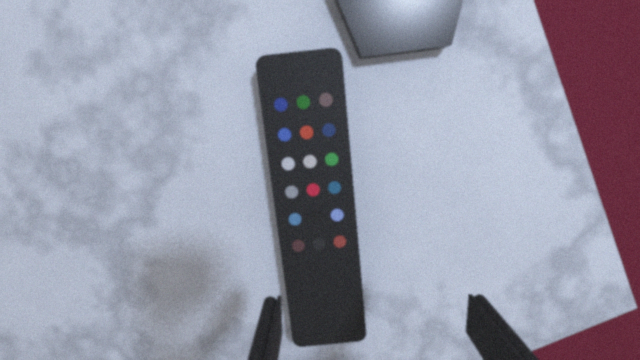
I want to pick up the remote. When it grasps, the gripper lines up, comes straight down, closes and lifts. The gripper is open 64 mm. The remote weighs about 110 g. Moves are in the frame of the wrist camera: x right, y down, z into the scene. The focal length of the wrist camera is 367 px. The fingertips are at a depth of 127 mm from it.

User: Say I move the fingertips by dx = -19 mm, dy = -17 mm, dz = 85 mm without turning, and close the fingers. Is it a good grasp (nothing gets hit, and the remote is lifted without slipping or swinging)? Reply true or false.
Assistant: true
